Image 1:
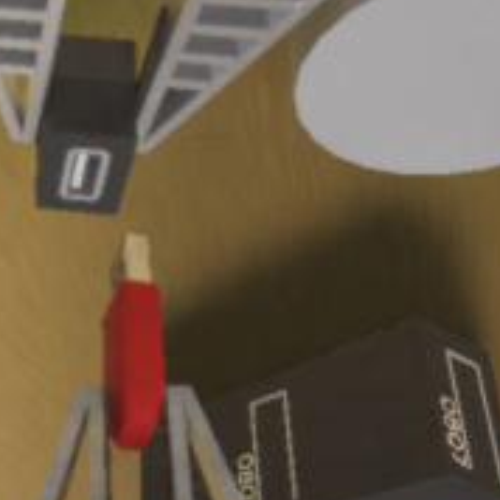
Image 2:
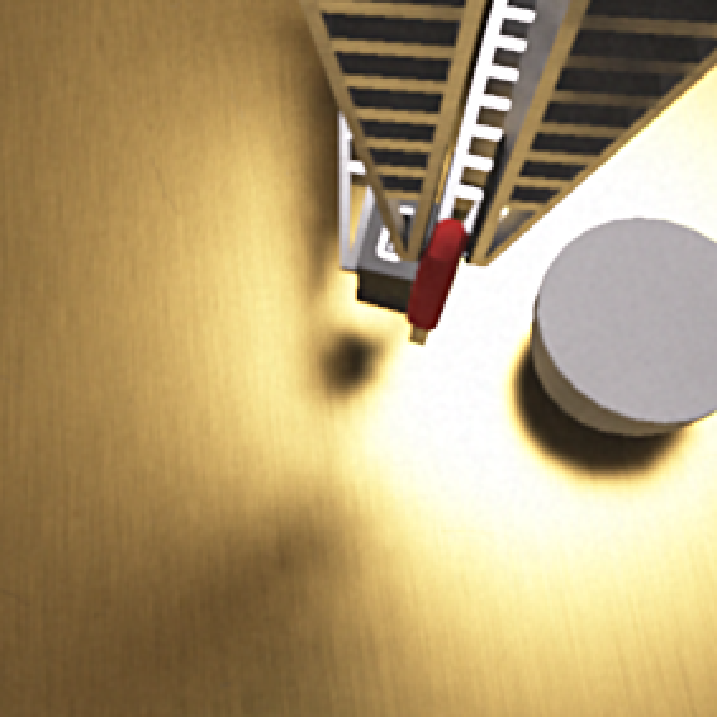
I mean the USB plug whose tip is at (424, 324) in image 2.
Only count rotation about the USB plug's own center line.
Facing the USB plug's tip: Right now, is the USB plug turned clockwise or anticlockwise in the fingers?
Anticlockwise
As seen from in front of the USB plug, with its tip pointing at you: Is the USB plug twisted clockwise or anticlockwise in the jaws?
Anticlockwise
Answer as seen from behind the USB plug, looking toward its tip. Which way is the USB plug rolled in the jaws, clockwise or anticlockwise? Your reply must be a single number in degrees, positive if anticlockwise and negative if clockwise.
-15
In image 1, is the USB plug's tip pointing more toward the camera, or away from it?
Away
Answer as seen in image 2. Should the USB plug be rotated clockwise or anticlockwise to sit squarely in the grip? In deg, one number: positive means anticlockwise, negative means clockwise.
+15
